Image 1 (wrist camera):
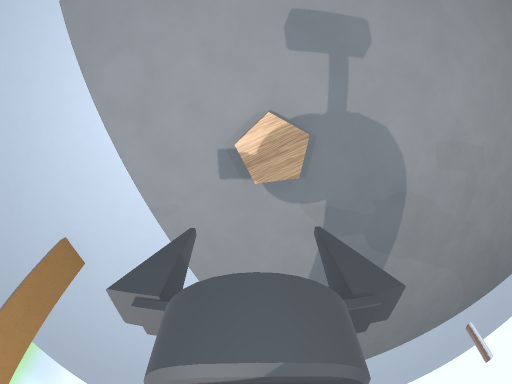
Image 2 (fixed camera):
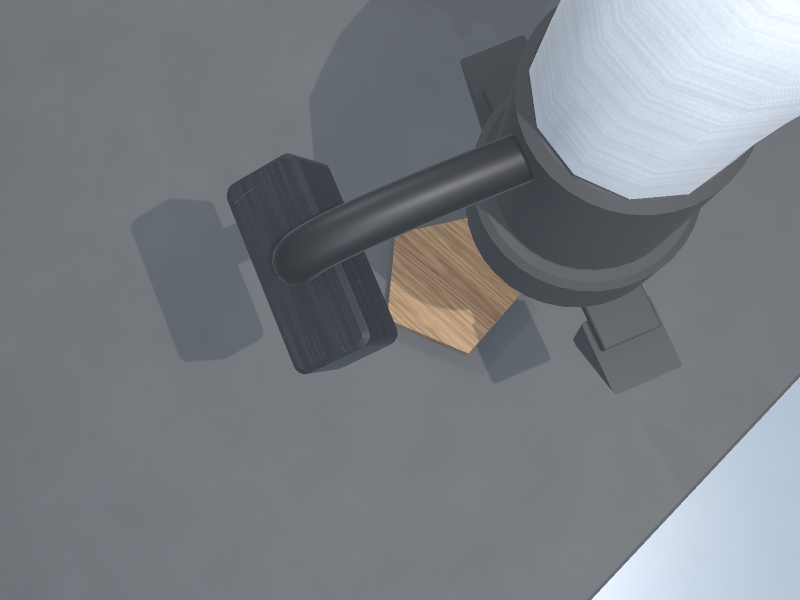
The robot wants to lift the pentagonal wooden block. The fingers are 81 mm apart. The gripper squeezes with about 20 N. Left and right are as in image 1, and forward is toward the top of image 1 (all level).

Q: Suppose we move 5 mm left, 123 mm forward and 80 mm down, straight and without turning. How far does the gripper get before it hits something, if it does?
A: All the way
